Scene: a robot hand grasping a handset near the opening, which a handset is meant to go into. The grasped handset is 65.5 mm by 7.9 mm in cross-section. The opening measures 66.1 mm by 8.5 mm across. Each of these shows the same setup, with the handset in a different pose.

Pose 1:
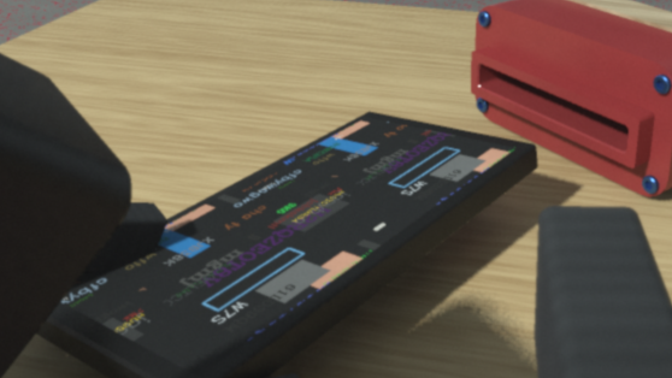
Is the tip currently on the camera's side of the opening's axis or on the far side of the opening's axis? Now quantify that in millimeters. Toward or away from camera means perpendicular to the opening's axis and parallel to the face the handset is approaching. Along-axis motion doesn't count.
far side, 10 mm
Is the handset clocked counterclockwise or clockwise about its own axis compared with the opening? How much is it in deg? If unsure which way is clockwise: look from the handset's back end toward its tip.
counterclockwise, 6.8°
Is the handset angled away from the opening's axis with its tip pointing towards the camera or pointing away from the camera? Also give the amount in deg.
away, 9.6°
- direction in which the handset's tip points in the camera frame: [0.58, -0.35, 0.74]

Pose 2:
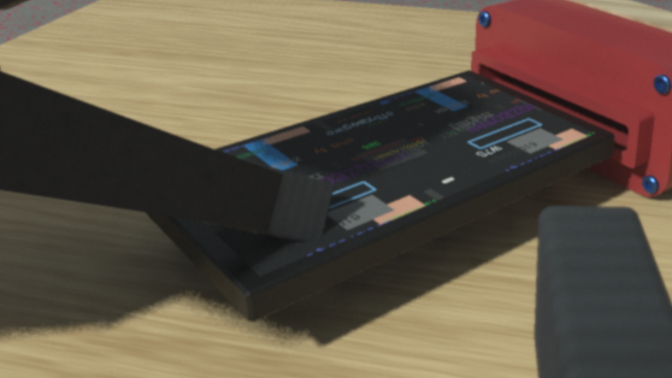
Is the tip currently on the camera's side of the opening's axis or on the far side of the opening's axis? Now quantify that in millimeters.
0 mm
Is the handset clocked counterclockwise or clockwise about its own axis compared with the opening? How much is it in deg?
0.0°
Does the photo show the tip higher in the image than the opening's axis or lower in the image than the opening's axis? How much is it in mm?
0 mm
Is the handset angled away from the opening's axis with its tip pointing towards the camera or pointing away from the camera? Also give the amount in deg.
0.0°
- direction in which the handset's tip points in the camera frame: [0.75, -0.25, 0.62]

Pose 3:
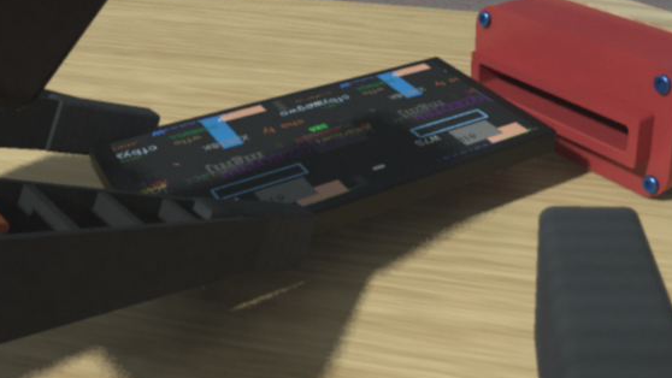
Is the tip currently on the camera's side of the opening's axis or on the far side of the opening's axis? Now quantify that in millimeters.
far side, 13 mm
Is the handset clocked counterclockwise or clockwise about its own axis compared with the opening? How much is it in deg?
clockwise, 2.7°
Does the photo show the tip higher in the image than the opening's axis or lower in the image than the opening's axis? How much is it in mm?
higher, 8 mm
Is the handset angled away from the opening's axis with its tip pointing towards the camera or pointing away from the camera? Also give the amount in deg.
towards, 5.2°
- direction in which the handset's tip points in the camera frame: [0.81, -0.23, 0.54]

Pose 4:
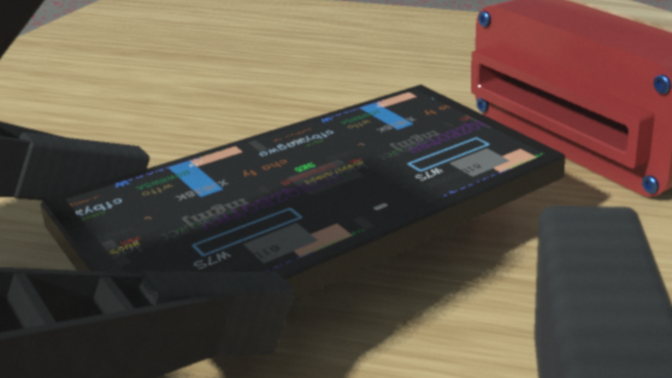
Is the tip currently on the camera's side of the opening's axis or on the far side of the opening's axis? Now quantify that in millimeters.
0 mm
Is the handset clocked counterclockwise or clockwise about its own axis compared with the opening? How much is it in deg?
0.0°
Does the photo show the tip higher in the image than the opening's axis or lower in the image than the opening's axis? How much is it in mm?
0 mm
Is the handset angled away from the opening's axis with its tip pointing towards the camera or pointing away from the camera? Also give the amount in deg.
0.0°
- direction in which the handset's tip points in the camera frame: [0.75, -0.25, 0.62]
